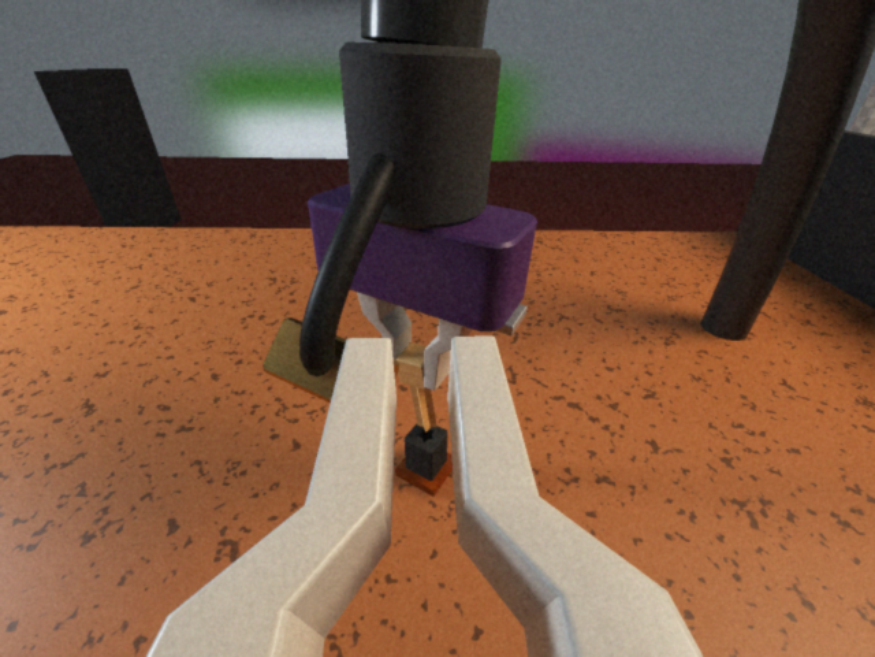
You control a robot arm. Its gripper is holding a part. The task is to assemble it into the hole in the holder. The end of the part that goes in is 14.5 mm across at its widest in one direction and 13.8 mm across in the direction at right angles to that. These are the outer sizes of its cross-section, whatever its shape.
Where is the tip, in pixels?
[427, 423]

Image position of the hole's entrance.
[426, 434]

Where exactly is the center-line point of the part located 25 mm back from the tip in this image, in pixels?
[423, 400]

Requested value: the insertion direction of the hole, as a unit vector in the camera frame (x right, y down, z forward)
[-0.02, 0.83, 0.55]

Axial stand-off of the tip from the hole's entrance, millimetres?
7.6 mm

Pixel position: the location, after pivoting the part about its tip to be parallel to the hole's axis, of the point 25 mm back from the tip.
[427, 399]

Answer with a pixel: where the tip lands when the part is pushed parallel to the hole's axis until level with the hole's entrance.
[427, 430]

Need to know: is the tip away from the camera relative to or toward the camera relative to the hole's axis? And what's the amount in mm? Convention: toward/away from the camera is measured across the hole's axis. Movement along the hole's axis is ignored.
Away, 3.8 mm

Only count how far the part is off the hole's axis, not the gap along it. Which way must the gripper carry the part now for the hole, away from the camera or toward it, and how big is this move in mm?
Toward the camera, 3.8 mm.

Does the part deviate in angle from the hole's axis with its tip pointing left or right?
Right

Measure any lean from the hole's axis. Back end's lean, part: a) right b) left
b

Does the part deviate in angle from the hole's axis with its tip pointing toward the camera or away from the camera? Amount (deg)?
Away, 1.5 deg
